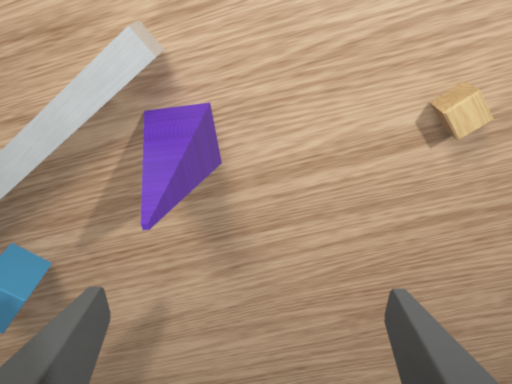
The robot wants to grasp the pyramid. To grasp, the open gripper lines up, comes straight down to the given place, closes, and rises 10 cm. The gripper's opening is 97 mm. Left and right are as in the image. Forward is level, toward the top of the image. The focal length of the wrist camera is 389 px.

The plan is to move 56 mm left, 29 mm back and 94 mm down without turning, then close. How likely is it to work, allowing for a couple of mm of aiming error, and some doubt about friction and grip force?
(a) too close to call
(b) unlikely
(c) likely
c

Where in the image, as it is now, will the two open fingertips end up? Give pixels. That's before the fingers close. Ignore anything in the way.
(76, 218) and (239, 219)

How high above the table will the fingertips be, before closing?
98 mm
